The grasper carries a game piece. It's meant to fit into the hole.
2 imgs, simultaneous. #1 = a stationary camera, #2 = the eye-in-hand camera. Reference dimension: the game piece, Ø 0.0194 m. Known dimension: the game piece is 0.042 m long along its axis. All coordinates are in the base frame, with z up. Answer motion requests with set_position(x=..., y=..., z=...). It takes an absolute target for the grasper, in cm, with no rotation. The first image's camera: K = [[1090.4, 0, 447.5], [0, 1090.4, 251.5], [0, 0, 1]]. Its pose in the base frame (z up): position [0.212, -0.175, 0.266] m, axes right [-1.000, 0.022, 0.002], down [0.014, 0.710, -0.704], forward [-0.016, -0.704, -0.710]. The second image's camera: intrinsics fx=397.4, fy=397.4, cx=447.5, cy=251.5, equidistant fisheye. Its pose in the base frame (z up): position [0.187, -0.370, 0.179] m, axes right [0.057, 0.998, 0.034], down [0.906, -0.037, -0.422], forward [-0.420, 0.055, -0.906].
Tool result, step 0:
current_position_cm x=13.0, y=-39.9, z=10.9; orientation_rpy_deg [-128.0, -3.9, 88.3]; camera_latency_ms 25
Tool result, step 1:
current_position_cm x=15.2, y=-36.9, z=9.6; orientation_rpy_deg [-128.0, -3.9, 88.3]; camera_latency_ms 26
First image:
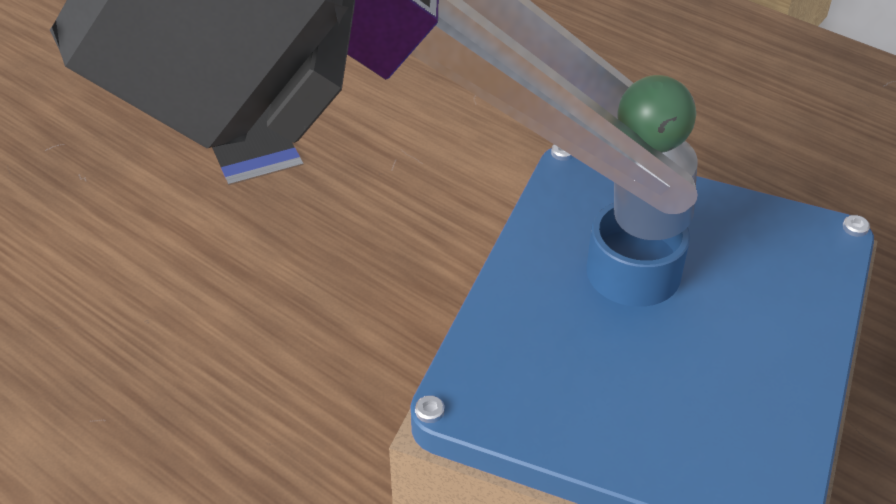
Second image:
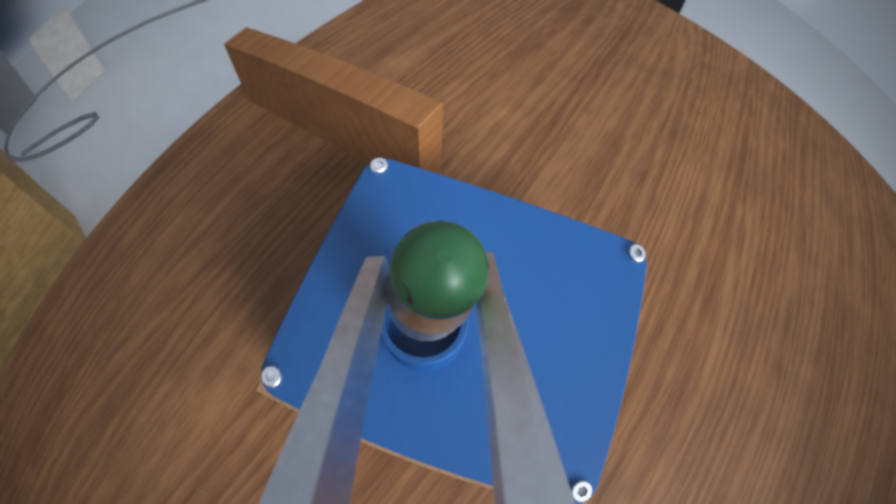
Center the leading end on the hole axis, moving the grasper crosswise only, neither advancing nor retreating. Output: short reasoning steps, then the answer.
Now at x=15.2, y=-36.9, z=9.6
Move by x=0.2, y=-0.1, z=0.0
x: 15.2 + 0.2 = 15.4
y: -36.9 - 0.1 = -37.0
z: 9.6 + 0.0 = 9.6
Answer: set_position(x=15.4, y=-37.0, z=9.6)

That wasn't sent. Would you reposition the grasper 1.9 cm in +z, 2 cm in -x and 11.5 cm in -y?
set_position(x=13.2, y=-48.4, z=11.5)

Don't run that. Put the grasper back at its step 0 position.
set_position(x=13.0, y=-39.9, z=10.9)
